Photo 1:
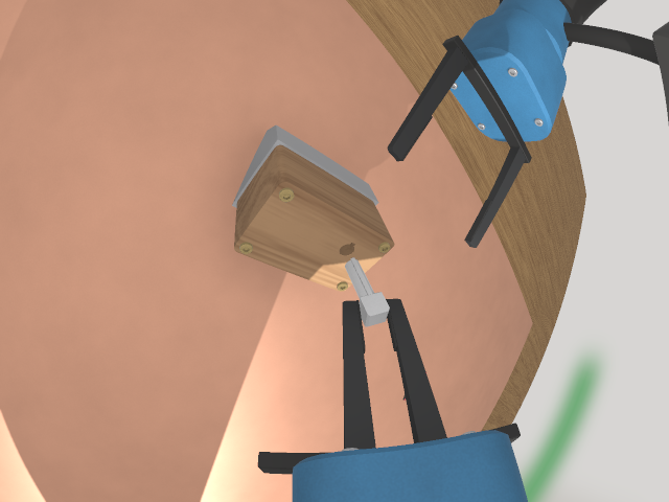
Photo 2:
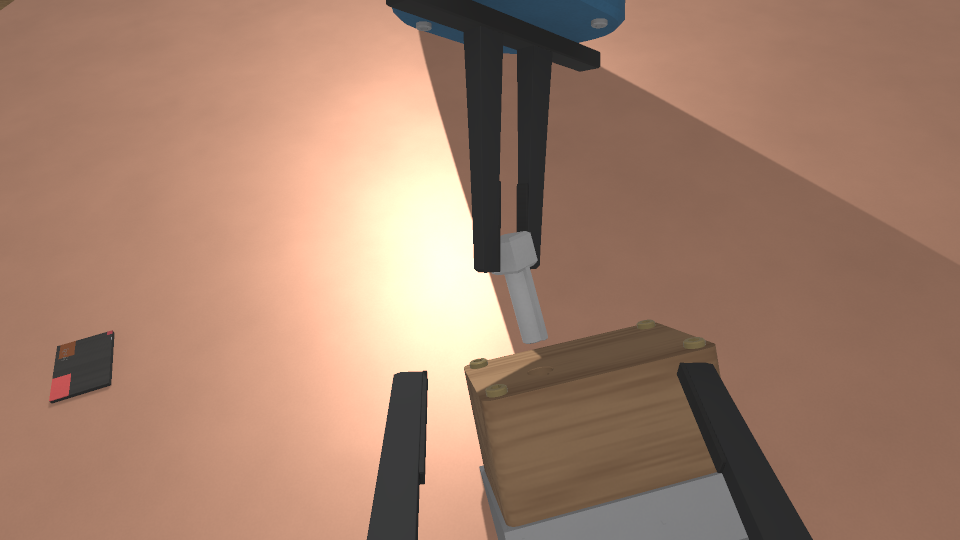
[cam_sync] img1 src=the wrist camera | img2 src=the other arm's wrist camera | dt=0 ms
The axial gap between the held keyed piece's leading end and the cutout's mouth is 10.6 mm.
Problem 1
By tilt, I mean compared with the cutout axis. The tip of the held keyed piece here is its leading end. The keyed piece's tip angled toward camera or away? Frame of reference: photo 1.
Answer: toward
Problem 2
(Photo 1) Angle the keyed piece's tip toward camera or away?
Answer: away
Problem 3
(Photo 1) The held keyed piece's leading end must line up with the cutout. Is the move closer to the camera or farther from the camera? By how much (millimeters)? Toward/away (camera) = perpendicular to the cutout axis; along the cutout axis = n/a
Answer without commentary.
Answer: 0.0 mm
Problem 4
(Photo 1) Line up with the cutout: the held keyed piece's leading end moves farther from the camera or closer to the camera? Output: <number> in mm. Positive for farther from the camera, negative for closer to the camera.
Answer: 0.0
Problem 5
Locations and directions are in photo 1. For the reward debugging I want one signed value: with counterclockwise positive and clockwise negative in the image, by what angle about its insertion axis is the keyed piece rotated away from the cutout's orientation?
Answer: 38.8°
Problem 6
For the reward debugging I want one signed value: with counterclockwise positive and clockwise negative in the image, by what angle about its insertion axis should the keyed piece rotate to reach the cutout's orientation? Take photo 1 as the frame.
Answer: -38.8°
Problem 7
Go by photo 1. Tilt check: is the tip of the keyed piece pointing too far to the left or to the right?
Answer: left
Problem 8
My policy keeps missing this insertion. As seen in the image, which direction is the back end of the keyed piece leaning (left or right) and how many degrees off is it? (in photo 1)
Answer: Right, 5.6 degrees
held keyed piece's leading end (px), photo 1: (351, 264)
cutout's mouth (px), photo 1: (347, 250)
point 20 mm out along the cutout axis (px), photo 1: (356, 277)
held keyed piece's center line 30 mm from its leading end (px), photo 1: (373, 310)
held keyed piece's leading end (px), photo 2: (534, 339)
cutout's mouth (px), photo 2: (540, 370)
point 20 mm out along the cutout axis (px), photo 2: (528, 311)
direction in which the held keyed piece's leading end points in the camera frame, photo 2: [0.27, 0.95, 0.17]
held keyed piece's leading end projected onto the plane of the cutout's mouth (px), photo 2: (540, 370)
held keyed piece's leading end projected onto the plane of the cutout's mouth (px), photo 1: (347, 250)
